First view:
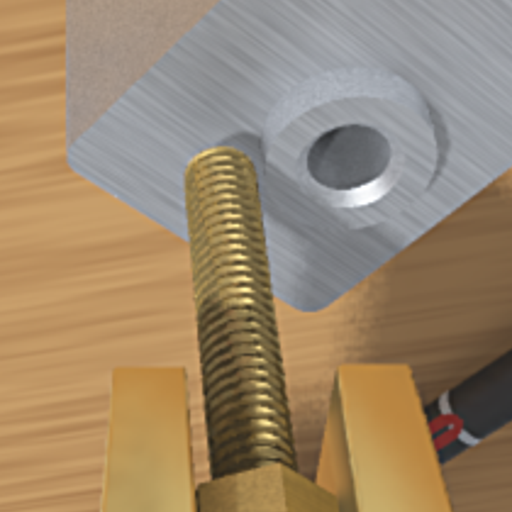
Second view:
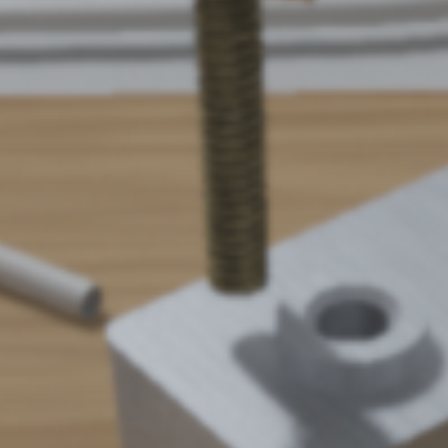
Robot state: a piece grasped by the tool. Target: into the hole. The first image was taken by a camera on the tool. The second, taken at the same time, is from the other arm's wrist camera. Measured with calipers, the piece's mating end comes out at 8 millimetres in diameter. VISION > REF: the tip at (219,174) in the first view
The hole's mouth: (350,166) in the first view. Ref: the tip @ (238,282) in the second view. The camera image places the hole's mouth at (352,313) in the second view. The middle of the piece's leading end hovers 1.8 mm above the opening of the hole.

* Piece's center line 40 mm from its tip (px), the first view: (250,440)
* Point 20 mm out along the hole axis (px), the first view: (373,297)
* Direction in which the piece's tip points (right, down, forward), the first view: [-0.01, -0.73, 0.68]
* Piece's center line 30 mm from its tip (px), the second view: (228,35)
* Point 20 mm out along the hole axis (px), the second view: (350,162)
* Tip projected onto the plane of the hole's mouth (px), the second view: (239,295)
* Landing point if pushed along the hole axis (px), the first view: (218,163)
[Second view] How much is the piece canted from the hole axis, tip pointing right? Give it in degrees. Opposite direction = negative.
-1.3
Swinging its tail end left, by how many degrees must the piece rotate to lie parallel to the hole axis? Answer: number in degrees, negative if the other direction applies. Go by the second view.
1.3
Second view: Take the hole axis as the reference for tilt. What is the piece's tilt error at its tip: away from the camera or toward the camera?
The tip is off by 4.4° toward the camera.
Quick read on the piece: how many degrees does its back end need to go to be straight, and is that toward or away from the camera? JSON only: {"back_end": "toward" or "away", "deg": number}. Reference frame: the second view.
{"back_end": "toward", "deg": 4.4}
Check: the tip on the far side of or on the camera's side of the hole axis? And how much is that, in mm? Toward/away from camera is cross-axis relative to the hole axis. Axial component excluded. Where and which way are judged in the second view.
Far side, 4.3 mm
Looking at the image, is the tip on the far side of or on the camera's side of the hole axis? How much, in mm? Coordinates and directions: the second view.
Far side, 4.3 mm
